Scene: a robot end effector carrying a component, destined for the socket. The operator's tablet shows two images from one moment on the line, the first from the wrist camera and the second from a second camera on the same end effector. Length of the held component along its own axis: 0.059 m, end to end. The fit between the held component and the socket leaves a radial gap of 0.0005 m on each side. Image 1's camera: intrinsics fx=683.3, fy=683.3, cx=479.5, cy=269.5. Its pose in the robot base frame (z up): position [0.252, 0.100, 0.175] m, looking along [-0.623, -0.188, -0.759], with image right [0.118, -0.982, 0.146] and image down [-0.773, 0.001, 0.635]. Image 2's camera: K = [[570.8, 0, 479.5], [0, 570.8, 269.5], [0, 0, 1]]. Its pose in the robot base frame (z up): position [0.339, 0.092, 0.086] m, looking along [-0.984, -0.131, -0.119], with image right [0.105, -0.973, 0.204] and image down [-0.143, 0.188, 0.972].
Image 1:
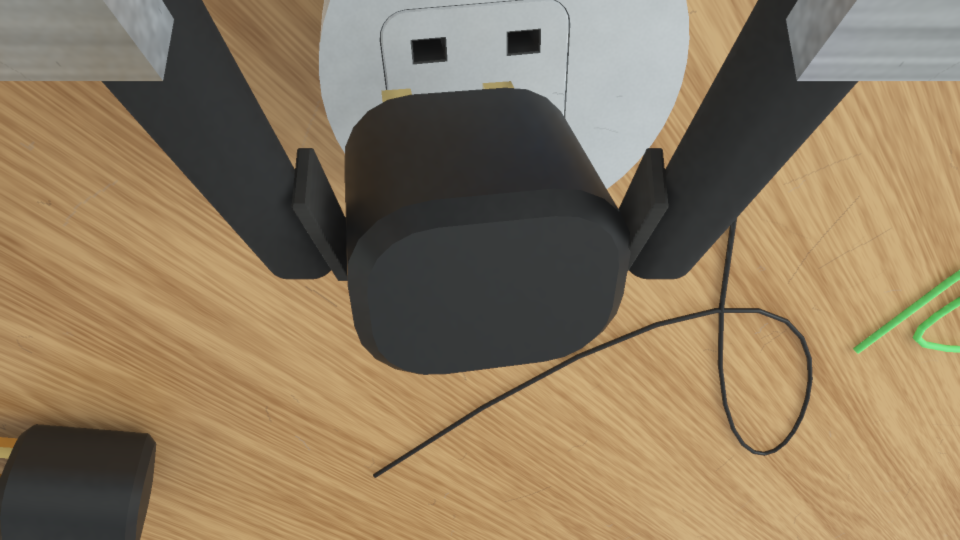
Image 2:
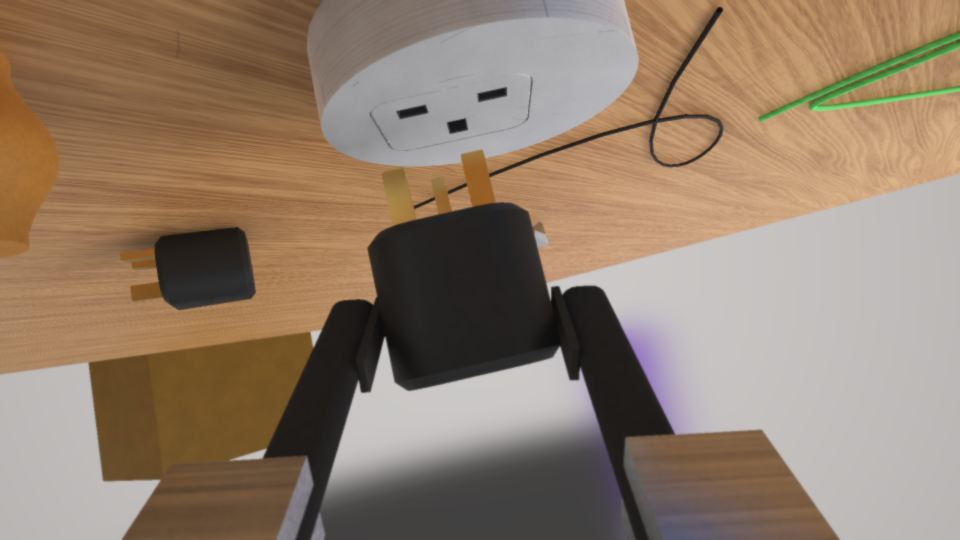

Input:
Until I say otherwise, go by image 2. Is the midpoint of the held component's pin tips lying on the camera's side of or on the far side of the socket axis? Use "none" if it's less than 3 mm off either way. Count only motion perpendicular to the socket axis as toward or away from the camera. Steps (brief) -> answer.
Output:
Image 2: tip at (435, 172), socket at (455, 116)
Image 1: tip at (448, 132), socket at (478, 85)
Let g be the gap along the axis, d the offset away from image 2's camera, and s the offset to the right in image 2
s ≈ -8.8 mm
In image 2 it looks 14.3 mm out along the axis: 0.93 g + 0.37 d + 0.01 s = 14.3
In image 1 it looks 7.6 mm out along the axis: 0.44 g + 0.86 d + 0.27 s = 7.6
Solving: g = 13.6 mm, d = 4.6 mm
Answer: Far side
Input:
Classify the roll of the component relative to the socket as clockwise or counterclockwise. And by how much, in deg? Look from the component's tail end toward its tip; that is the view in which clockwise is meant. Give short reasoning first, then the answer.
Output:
Across its tip, its midline runs from (388, 183) to (483, 162)
Matched to the socket, that would run from (388, 184) to (483, 161)
So it's rolled about 2° clockwise
Answer: Clockwise, 2 degrees
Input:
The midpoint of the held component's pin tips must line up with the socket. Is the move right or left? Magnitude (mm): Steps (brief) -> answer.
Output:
Tip at (435, 172), socket at (455, 116)
Gap along the axis ≈ 13.6 mm
Pushed straight in, it lands at (426, 129)
Its miss has a component of 30.4 px left
Scale that way ≈ 3.45 px/mm
Offset = 30.4 / 3.45 = 8.8 mm
Answer: Right, 8.8 mm
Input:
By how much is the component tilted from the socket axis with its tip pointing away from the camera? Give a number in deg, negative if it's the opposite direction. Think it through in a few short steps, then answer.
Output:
If it were straight, the component would be seen about 73° from end-on
It's seen about 72° from end-on
Its tail end leans 73 - 72 = 1° towards the camera, so its tip points away from the camera
Answer: +1
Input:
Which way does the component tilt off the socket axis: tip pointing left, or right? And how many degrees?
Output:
Left, 1 degree
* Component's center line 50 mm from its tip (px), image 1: (486, 267)
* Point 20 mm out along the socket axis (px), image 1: (491, 124)
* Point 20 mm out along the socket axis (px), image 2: (469, 183)
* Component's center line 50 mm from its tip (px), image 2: (473, 341)
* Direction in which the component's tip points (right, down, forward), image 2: [-0.22, -0.96, 0.14]
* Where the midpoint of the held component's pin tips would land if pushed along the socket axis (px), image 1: (442, 105)
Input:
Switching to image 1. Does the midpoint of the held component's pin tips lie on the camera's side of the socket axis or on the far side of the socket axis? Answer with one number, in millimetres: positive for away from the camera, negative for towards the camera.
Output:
+2.5
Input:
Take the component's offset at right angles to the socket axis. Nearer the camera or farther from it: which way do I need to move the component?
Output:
Nearer the camera.
